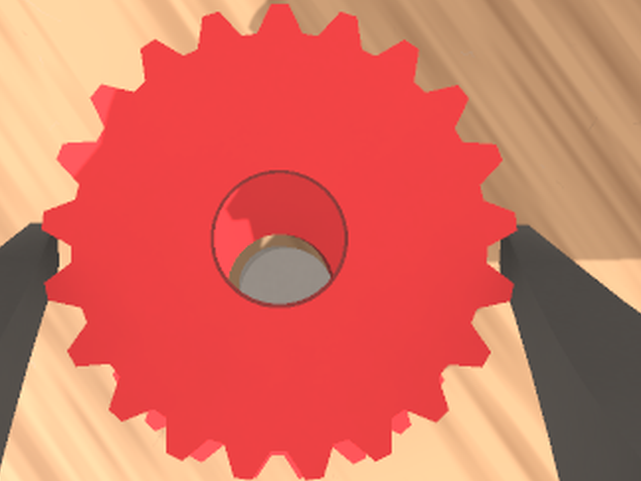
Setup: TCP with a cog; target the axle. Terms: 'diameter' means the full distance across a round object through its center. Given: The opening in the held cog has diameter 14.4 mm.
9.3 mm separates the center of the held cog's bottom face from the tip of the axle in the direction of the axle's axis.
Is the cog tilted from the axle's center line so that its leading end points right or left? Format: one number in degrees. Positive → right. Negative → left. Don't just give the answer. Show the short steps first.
Leading end at (279, 238)
10 mm back along its center line: (279, 238)
If it were straight, that would be at (282, 238)
The difference has a component of 3.7 px left
At about 9.73 px/mm, that's 3.7 / 9.73 = 0.4 mm
Its back end leans asin(0.4 / 10) = 2° that way, so its leading end points right
=> 2

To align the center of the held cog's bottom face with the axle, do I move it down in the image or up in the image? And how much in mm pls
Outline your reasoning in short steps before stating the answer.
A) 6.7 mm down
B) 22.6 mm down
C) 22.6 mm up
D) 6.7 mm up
Leading end at (279, 238), axle at (287, 295)
Gap along the axis ≈ 9.3 mm
Pushed straight on, it lands at (276, 238)
Its miss has a component of 57.2 px up in the image
Scale that way ≈ 8.54 px/mm
Offset = 57.2 / 8.54 = 6.7 mm
=> A

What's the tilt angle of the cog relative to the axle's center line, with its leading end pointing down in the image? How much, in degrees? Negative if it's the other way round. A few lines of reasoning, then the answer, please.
Leading end at (279, 238)
10 mm back along its center line: (279, 238)
If it were straight, that would be at (282, 238)
The difference has a component of 0.4 px down in the image
At about 9.79 px/mm, that's 0.4 / 9.79 = 0.0 mm
Its back end leans asin(0.0 / 10) = 0° that way
=> 0

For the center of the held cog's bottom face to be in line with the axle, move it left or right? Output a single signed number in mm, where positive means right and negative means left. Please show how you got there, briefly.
Leading end at (279, 238), axle at (287, 295)
Gap along the axis ≈ 9.3 mm
Pushed straight on, it lands at (276, 238)
Its miss has a component of 11.0 px left
Scale that way ≈ 8.47 px/mm
Offset = 11.0 / 8.47 = 1.3 mm
=> 1.3

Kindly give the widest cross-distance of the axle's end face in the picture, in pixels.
95 px

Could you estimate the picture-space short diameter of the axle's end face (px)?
93 px

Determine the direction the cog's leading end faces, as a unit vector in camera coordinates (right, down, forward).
[0.00, 0.09, 1.00]

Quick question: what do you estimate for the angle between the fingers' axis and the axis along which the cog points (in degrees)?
26°
